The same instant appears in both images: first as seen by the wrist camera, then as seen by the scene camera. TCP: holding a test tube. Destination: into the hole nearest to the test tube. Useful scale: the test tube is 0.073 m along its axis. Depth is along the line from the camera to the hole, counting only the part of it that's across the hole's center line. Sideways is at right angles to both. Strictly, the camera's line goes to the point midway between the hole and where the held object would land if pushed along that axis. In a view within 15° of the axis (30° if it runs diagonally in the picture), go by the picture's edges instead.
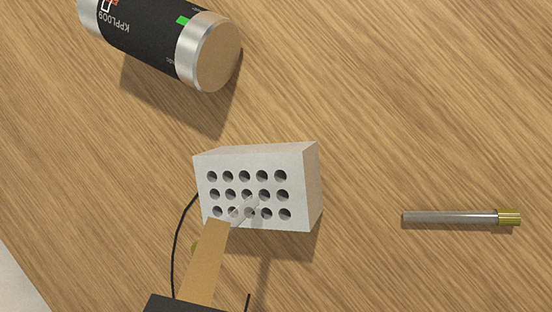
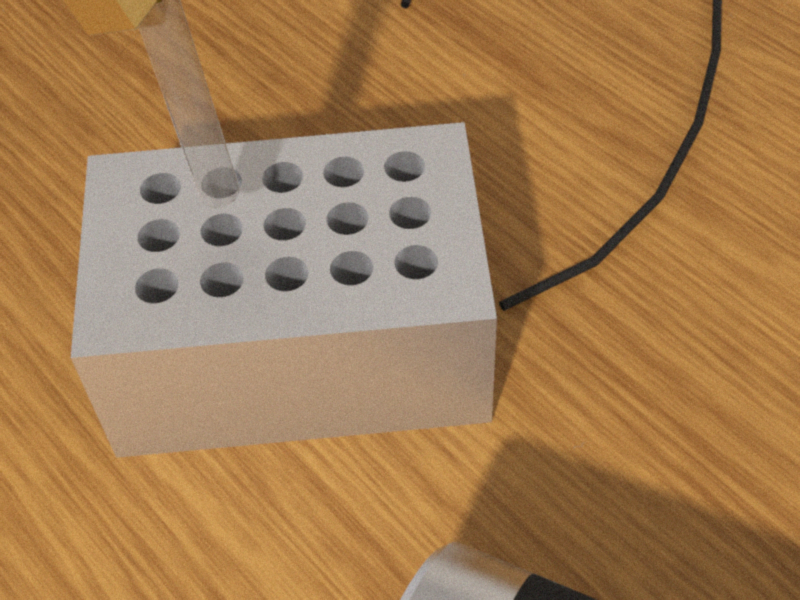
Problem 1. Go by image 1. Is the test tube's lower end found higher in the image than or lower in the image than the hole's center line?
Higher

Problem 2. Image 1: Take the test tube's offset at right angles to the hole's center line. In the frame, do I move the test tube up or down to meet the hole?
down

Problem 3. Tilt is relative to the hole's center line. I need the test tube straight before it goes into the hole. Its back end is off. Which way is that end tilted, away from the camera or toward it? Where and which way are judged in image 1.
Toward the camera.

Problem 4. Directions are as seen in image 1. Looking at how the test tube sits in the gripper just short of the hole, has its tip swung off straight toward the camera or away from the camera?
Its tip has swung 3° away from the camera.

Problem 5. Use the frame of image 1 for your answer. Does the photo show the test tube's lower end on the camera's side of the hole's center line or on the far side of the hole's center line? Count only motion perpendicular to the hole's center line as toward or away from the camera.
Far side

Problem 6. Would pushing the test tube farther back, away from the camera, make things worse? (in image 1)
Yes

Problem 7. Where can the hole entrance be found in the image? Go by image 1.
x=264, y=195

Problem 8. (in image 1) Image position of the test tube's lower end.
x=254, y=200

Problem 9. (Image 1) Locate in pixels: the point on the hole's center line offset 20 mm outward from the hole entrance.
x=252, y=204

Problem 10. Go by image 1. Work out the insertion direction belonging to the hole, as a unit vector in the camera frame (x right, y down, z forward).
[0.37, -0.21, 0.91]

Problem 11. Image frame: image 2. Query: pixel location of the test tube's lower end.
x=220, y=193

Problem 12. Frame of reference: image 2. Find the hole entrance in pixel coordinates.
x=221, y=229

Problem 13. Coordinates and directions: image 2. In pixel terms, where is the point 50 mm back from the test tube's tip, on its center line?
x=164, y=28

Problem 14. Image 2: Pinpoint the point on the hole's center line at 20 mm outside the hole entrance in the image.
x=208, y=174

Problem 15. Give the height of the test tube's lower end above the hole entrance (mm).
14 mm

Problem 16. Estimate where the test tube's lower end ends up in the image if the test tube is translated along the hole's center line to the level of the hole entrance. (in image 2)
x=229, y=231

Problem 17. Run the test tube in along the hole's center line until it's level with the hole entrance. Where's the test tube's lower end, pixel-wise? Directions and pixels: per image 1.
x=262, y=194
